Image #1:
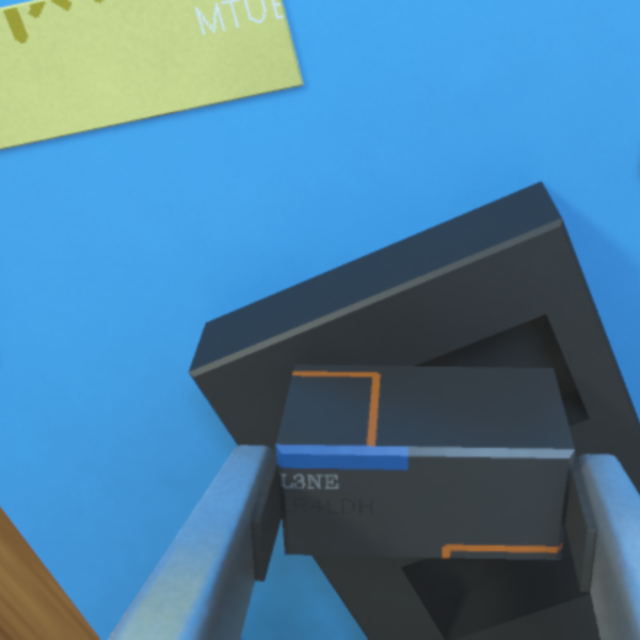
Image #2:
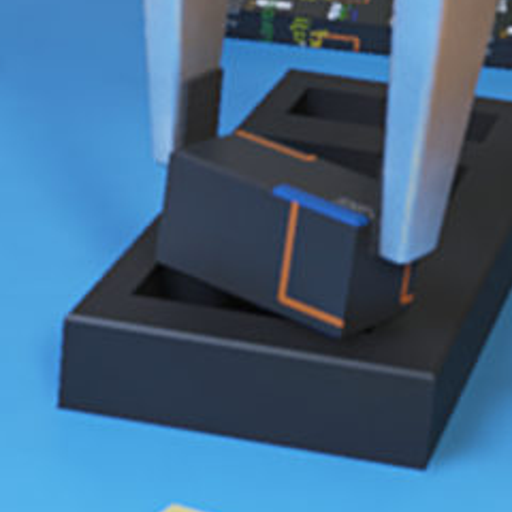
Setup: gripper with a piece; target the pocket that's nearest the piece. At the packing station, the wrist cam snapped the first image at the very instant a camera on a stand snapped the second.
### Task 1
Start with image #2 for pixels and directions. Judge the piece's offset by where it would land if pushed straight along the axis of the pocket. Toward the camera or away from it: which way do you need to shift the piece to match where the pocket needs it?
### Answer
Away
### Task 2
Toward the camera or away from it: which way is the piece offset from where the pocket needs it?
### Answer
Toward
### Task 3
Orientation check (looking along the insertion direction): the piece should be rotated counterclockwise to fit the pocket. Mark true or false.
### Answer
True
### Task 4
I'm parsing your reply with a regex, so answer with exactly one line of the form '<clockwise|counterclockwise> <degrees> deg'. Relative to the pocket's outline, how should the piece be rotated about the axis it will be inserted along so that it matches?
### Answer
counterclockwise 24 deg
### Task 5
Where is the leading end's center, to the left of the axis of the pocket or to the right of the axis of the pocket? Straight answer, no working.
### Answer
right
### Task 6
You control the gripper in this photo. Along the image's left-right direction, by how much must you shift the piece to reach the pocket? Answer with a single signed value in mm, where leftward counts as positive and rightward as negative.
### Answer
+3.2 mm
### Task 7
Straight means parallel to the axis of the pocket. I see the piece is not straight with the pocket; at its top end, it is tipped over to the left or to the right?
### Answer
It is tipped to the right.
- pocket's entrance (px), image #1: (448, 414)
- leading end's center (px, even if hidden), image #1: (422, 415)
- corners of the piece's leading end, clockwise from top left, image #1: (301, 366), (546, 369), (537, 462), (306, 459)
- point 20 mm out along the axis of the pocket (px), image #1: (459, 485)
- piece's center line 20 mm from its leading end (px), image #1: (423, 490)
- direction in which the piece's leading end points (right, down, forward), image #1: [0.02, -0.47, 0.88]
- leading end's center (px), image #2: (281, 290)
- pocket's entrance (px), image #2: (264, 293)
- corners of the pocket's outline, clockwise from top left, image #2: (164, 254), (395, 291), (370, 333), (129, 294)
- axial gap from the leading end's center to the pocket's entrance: 2.5 mm
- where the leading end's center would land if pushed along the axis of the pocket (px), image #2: (279, 302)
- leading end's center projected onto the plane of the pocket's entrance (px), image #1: (421, 407)
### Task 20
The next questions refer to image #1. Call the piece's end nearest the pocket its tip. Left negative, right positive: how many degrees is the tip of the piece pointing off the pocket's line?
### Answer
3°
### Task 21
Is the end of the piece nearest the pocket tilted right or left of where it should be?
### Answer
right
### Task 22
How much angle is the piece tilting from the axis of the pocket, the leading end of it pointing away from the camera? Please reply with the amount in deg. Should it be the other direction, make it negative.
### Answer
0
